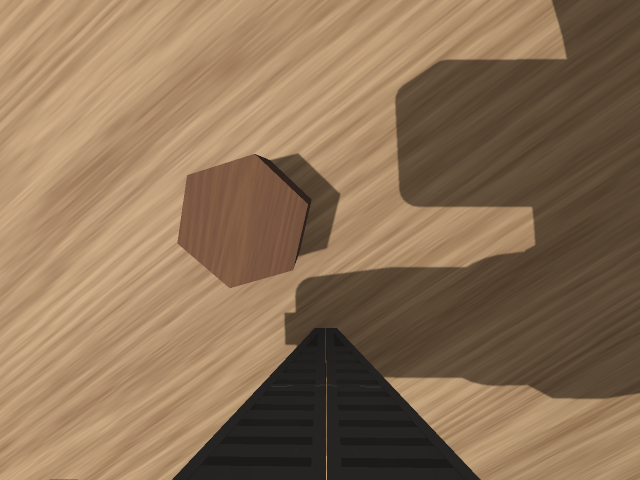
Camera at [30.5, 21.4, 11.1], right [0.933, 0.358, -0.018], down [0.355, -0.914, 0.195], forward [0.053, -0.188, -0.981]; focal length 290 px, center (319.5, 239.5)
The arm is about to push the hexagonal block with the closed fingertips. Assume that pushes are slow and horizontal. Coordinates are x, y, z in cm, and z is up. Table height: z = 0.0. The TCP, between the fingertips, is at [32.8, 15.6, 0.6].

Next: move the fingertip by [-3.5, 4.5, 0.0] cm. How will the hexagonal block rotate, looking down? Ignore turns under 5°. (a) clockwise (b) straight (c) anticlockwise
c

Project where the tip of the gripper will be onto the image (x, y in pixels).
[280, 204]

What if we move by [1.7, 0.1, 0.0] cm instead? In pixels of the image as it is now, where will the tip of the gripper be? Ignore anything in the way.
[366, 354]

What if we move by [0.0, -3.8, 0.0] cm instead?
[292, 419]

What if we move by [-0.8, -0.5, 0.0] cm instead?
[301, 347]
